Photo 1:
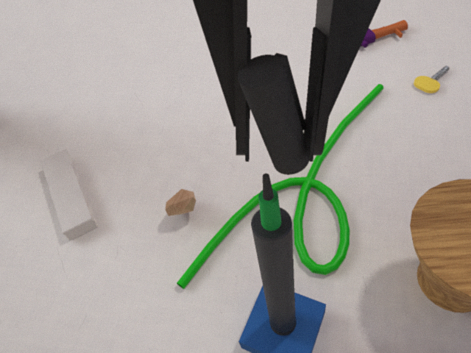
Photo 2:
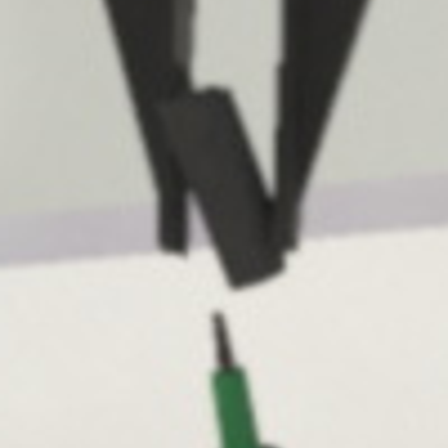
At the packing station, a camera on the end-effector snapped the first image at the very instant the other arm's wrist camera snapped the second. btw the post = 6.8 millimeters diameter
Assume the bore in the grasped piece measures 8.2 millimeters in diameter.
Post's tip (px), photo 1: [265, 176]
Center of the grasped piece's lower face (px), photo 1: [291, 160]
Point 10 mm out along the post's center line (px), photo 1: [263, 153]
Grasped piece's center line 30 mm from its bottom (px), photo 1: [263, 80]
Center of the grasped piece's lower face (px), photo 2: [258, 278]
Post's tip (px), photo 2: [217, 312]
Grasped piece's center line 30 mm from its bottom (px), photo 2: [194, 111]
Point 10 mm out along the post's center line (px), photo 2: [207, 255]
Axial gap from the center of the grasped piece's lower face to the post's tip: 4.5 mm
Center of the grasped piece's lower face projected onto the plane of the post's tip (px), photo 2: [263, 304]
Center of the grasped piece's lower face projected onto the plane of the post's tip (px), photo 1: [291, 170]
